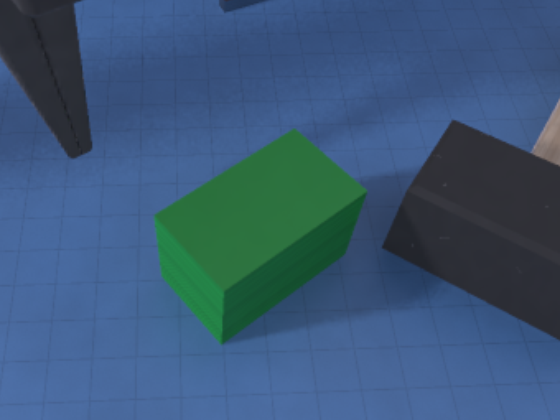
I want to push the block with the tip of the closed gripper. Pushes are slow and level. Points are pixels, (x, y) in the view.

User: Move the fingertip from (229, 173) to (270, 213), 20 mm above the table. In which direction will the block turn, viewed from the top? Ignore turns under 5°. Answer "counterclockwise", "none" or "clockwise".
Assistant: clockwise
